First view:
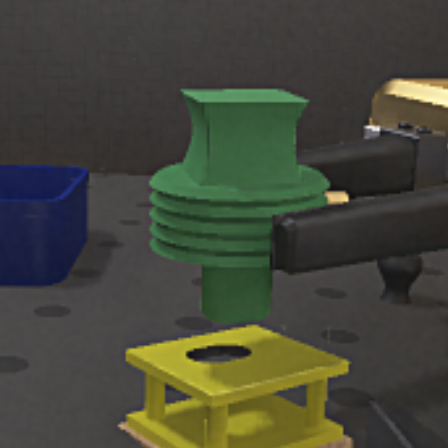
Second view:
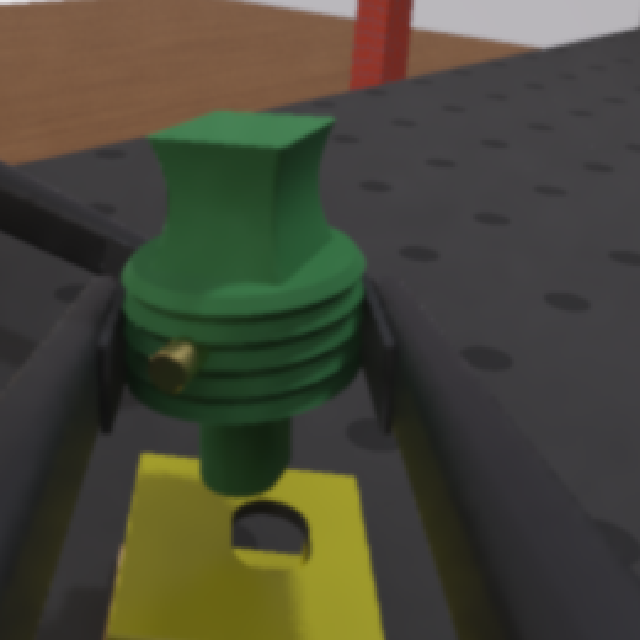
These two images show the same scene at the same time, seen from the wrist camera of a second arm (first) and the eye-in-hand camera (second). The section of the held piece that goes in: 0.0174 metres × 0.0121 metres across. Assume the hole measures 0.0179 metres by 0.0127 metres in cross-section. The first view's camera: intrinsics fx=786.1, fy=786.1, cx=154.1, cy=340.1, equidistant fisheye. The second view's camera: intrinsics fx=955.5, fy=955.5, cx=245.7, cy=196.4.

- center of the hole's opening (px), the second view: [270, 533]
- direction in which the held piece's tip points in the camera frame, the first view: [0.00, 0.90, 0.43]
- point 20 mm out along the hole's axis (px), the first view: [220, 276]
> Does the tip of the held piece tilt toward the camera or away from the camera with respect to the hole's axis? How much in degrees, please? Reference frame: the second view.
4 degrees toward
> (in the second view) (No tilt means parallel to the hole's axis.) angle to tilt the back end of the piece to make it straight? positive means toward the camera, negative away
+4°
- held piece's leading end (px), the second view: [246, 469]
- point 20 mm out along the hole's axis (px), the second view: [288, 424]
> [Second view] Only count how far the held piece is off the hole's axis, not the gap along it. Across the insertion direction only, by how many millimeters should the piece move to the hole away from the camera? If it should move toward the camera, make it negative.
+1.3 mm
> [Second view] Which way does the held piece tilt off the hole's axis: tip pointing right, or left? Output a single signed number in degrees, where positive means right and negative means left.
7
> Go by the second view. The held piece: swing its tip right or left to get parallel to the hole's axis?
left
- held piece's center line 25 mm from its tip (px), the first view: [239, 214]
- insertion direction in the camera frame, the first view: [0.00, 0.95, 0.30]
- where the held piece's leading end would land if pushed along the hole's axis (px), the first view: [234, 358]
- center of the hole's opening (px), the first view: [219, 353]
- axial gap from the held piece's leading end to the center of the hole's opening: 11.9 mm
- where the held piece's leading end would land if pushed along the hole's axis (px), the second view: [236, 533]
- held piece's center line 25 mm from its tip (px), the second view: [246, 316]
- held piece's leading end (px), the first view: [235, 312]
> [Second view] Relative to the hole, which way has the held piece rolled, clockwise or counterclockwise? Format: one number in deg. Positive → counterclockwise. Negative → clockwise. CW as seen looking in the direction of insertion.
-21
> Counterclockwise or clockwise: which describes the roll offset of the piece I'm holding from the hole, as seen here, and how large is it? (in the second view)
Clockwise, 21°.
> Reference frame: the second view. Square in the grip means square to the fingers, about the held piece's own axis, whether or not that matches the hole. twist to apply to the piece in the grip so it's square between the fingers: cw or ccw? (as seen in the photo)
ccw
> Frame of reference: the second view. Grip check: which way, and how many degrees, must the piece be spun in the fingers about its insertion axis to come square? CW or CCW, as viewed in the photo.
CCW 21°
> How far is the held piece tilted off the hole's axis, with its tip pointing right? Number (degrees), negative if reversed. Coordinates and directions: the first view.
-1
